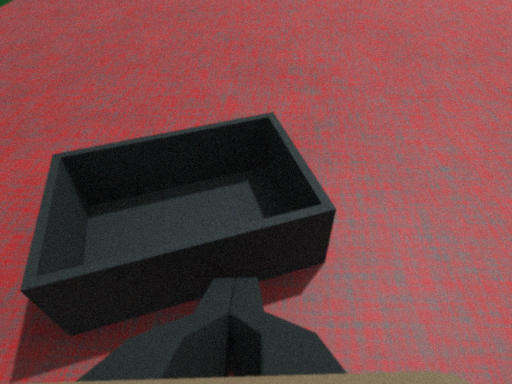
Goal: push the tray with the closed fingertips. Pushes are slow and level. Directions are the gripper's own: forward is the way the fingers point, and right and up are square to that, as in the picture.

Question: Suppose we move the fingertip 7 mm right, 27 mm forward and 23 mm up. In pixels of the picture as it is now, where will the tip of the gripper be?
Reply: (254, 227)

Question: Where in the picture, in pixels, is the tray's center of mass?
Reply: (188, 214)

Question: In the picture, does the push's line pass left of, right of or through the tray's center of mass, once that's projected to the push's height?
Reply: Right of it

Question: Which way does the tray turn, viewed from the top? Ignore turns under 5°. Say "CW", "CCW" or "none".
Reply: CCW
